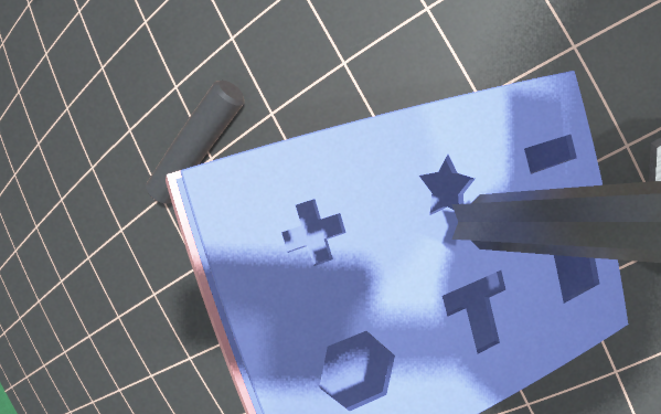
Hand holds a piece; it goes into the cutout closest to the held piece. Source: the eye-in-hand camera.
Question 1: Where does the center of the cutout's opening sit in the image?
(447, 187)
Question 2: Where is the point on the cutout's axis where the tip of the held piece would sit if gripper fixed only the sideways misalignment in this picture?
(463, 186)
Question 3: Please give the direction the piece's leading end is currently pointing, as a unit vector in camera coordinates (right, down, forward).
[-0.39, 0.00, 0.92]
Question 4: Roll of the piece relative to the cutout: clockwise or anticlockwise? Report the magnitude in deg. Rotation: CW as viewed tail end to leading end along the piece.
Clockwise, 17.6 degrees
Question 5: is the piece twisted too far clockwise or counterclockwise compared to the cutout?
clockwise
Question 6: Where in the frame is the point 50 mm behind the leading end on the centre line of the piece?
(602, 221)
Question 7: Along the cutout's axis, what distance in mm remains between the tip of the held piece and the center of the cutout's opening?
9 mm
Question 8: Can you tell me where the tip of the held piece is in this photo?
(471, 221)
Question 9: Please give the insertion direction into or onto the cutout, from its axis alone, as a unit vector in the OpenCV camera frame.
[-0.40, -0.01, 0.92]
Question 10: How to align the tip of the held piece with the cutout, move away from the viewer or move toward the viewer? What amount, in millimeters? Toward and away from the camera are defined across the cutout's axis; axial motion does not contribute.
Toward, 2 mm
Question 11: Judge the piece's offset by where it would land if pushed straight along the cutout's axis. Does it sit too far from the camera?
Yes.
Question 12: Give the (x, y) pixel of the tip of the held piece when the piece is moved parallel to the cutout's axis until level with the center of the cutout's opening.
(455, 221)
